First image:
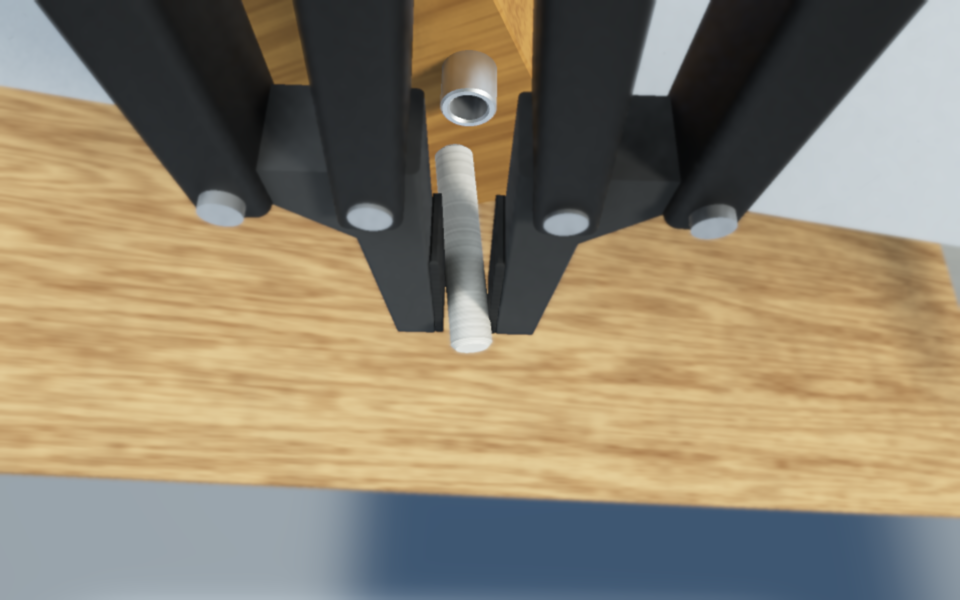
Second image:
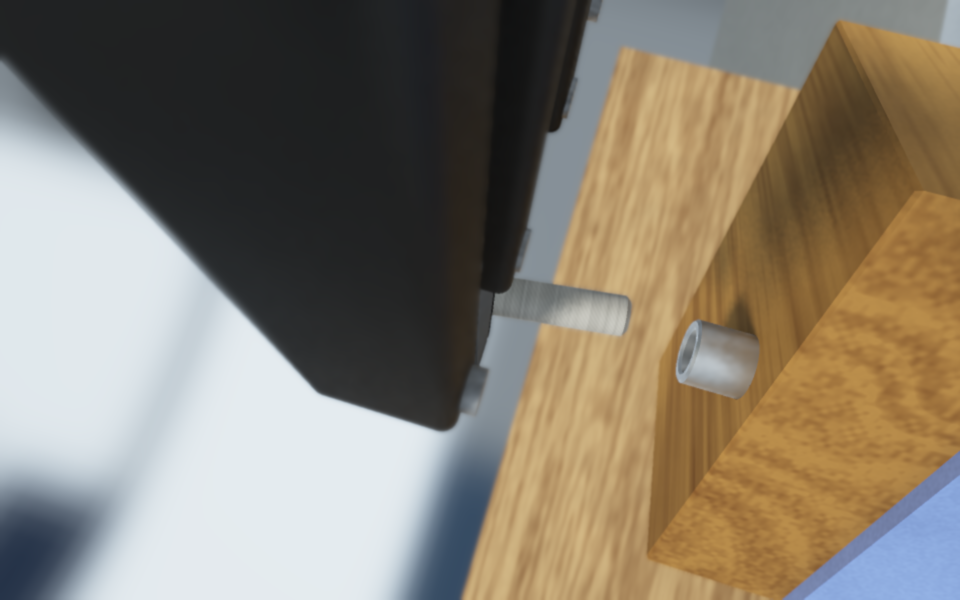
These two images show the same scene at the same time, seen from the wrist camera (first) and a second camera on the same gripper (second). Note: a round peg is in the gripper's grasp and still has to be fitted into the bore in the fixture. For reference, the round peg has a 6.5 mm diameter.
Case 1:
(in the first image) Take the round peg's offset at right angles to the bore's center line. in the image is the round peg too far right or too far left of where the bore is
too far left

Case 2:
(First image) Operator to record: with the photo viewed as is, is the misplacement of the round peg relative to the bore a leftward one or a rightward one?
Leftward

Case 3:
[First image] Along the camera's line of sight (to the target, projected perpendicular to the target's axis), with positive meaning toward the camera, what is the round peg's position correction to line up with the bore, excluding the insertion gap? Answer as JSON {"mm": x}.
{"mm": -0.7}

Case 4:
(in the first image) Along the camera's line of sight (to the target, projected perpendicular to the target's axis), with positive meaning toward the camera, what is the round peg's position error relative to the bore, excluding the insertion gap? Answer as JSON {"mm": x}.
{"mm": 0.7}

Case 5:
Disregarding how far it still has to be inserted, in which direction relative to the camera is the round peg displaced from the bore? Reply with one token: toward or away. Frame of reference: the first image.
toward

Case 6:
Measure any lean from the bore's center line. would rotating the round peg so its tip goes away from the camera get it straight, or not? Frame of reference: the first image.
yes

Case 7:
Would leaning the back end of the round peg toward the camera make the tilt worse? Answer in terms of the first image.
No

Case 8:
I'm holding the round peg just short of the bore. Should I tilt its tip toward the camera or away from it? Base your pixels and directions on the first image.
Away from the camera.

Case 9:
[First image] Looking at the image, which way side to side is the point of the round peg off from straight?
Left

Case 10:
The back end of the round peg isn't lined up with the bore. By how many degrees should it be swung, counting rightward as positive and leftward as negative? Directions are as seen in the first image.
-6°

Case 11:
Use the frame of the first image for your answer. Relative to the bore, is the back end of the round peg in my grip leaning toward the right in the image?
Yes
